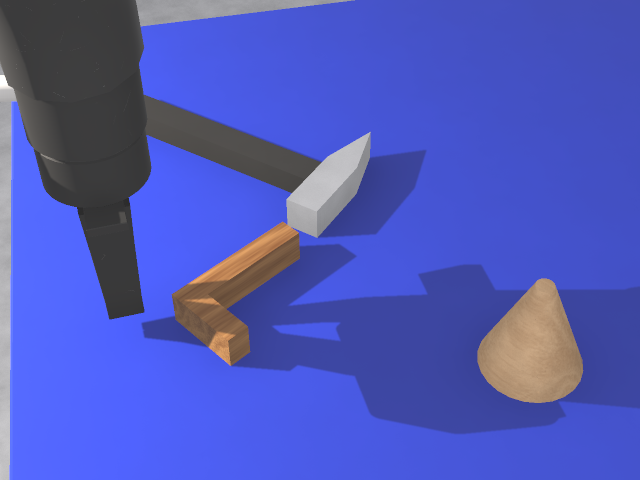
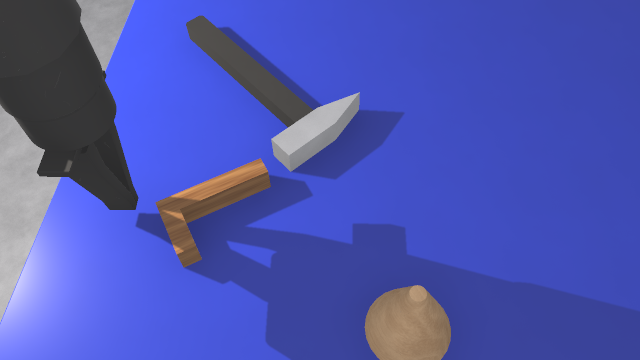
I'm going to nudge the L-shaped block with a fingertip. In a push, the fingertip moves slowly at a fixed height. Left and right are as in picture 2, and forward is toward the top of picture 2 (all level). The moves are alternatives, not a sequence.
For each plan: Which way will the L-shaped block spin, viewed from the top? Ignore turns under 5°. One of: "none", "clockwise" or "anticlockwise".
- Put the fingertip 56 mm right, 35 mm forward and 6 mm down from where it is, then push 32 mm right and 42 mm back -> clockwise
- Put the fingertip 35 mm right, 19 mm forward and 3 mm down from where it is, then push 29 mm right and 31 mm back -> anticlockwise
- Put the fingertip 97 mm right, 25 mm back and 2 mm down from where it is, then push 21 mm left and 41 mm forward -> anticlockwise
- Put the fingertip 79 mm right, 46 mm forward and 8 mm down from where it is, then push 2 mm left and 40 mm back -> clockwise
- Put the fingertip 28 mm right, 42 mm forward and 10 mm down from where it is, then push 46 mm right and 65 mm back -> anticlockwise
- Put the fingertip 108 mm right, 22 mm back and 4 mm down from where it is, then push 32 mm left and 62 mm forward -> anticlockwise
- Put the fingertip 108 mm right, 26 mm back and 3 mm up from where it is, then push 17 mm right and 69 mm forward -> anticlockwise
